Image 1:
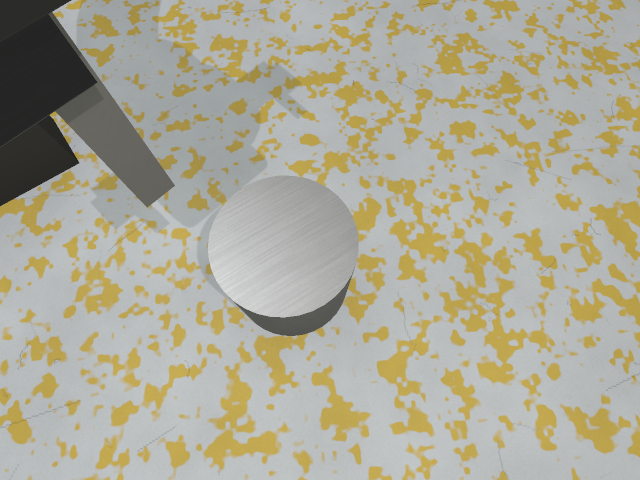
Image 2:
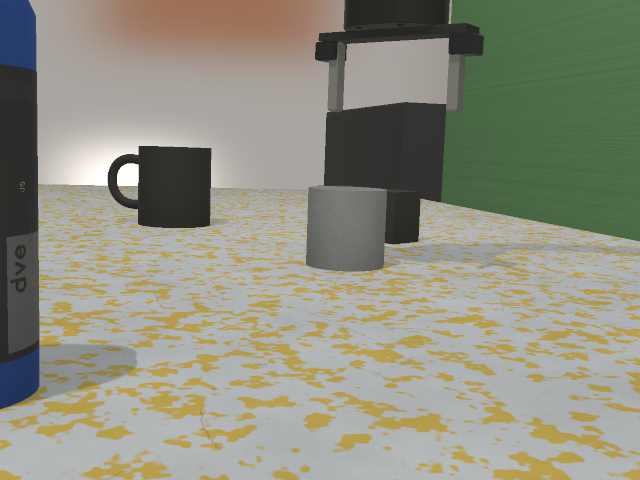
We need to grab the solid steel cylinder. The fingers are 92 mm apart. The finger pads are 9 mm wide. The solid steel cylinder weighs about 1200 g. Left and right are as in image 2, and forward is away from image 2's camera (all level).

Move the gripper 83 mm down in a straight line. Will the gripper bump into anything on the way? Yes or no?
Yes
